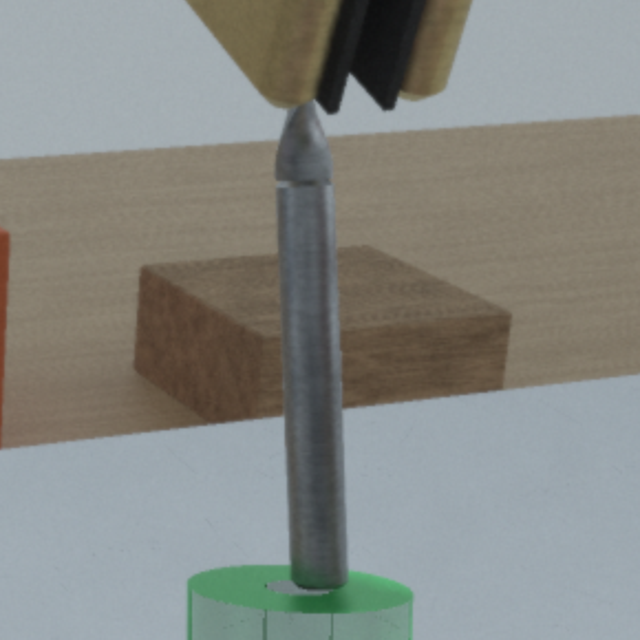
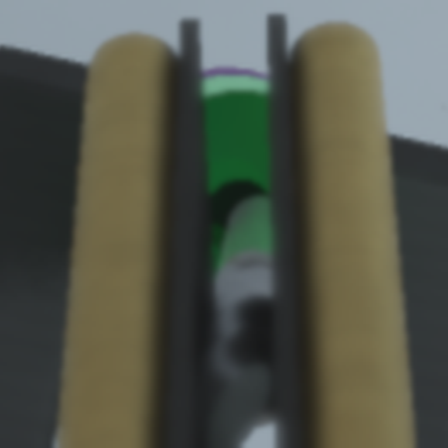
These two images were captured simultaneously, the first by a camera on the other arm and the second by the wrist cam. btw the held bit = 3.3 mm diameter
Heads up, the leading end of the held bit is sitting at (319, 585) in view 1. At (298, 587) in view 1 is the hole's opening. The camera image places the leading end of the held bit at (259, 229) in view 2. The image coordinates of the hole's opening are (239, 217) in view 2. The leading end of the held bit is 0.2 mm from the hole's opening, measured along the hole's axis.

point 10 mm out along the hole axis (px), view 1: (301, 418)
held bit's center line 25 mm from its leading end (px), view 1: (303, 158)
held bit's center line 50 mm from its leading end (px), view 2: (240, 396)
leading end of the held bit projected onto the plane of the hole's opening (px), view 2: (259, 228)
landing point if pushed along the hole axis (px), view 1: (319, 589)
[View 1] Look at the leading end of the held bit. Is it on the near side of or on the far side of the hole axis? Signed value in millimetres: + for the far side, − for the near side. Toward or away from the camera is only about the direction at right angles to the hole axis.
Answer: 0
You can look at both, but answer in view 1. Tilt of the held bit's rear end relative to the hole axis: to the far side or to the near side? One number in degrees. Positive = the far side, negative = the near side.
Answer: -2
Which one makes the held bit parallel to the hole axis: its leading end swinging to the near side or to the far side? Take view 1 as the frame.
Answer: near side
